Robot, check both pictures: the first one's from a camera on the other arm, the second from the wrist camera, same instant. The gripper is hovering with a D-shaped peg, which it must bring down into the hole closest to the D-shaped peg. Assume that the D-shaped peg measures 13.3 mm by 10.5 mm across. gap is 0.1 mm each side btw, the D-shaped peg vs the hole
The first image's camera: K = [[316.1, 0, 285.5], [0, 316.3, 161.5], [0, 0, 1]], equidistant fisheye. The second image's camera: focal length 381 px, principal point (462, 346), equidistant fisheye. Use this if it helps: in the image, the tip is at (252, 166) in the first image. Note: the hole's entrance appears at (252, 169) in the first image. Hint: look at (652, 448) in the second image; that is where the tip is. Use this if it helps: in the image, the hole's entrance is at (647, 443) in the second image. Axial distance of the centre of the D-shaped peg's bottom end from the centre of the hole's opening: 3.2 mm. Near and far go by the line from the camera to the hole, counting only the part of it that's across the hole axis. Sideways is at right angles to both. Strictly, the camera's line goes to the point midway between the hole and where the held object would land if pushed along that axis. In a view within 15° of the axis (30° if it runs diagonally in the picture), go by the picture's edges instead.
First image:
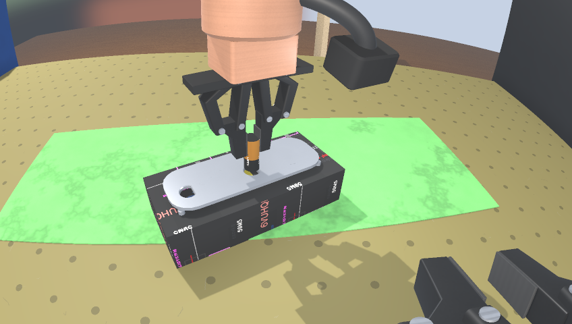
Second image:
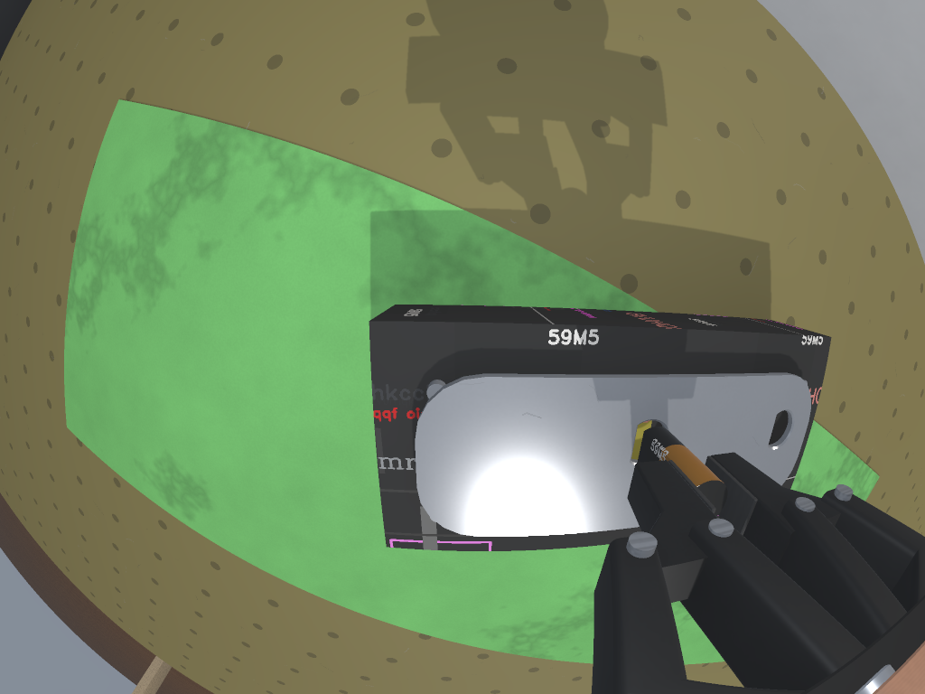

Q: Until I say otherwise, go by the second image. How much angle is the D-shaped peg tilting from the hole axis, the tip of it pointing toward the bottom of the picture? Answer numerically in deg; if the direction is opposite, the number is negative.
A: 0
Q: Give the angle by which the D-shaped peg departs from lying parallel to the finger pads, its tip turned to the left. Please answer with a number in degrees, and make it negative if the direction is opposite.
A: 0
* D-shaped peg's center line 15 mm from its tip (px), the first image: (251, 151)
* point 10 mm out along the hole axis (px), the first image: (251, 159)
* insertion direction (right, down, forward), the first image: [-0.05, 0.81, 0.58]
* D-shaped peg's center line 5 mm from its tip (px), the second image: (659, 457)
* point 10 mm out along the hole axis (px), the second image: (662, 460)
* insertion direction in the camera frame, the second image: [0.01, -0.22, 0.97]
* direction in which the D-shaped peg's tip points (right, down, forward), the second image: [0.01, -0.22, 0.97]
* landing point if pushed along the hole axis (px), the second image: (647, 443)
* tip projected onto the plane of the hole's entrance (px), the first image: (252, 169)
